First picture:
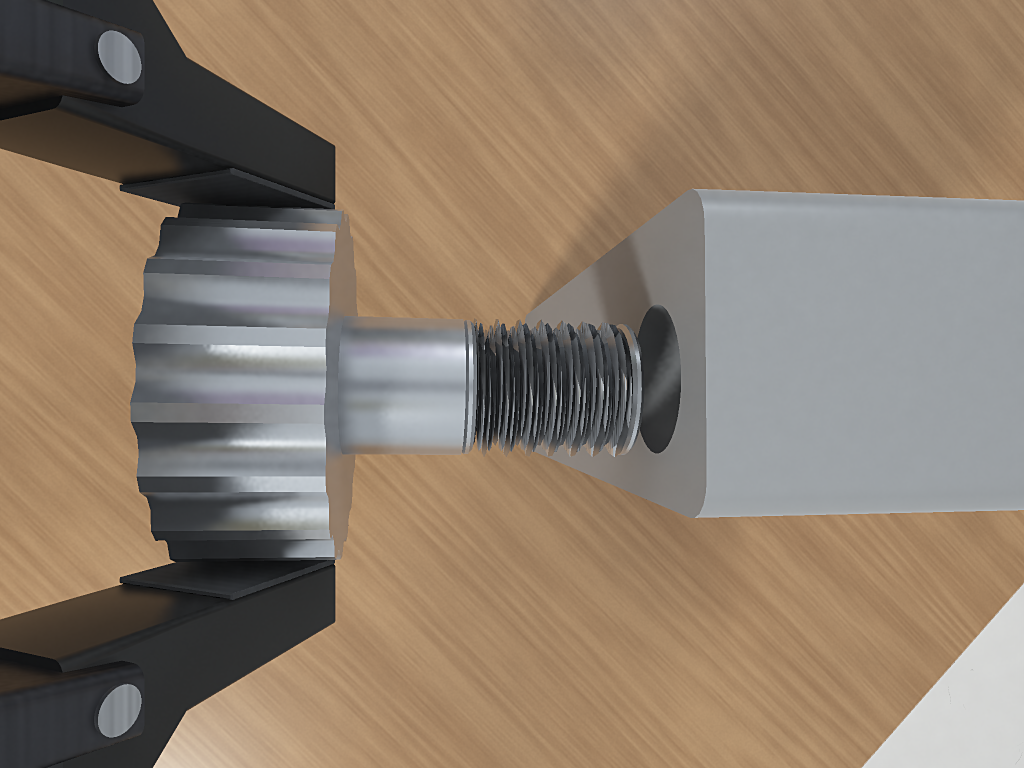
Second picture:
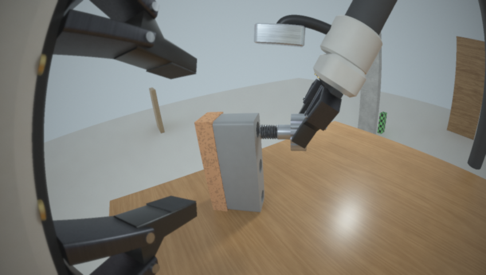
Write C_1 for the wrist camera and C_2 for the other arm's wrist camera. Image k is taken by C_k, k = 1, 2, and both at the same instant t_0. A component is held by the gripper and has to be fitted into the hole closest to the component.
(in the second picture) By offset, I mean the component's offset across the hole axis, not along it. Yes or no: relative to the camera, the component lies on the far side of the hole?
Yes
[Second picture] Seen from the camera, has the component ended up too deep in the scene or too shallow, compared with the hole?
Too deep
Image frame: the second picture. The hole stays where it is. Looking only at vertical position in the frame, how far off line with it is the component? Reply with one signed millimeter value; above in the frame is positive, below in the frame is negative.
-3.0 mm
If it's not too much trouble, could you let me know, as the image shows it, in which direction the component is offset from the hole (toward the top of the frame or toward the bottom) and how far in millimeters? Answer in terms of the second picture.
Toward the bottom of the frame, 3.0 mm
